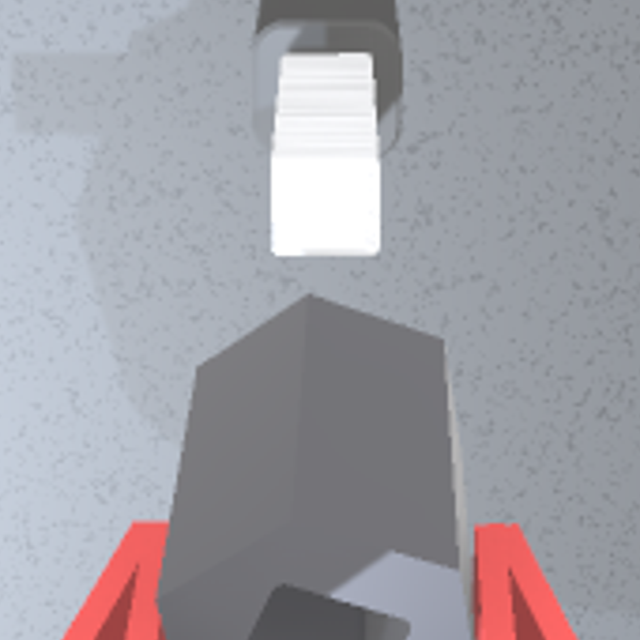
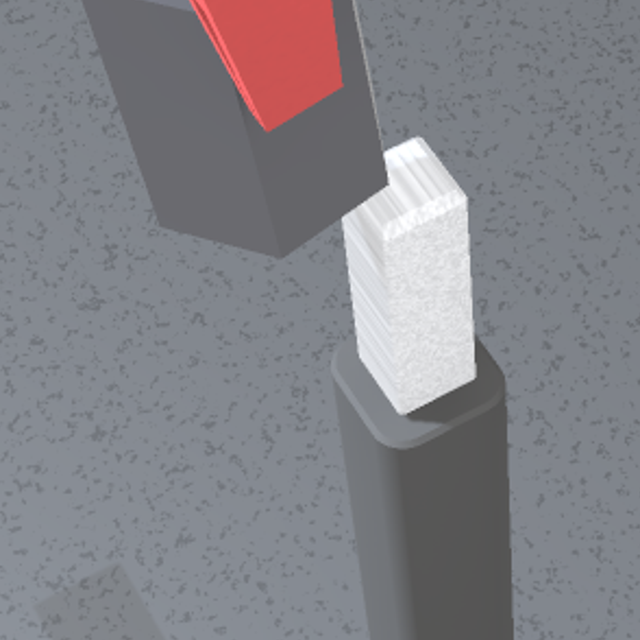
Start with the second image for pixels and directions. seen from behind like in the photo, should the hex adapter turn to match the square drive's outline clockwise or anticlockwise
anticlockwise

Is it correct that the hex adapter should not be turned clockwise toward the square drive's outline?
Yes

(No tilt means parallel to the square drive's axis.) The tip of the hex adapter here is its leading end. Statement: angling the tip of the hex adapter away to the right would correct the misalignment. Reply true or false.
false

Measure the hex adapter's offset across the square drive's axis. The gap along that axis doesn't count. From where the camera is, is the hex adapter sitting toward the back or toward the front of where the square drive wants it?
front

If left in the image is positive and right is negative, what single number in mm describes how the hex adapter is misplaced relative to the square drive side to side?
+11.9 mm

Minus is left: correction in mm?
11.9 mm

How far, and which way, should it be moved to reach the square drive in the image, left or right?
11.9 mm right
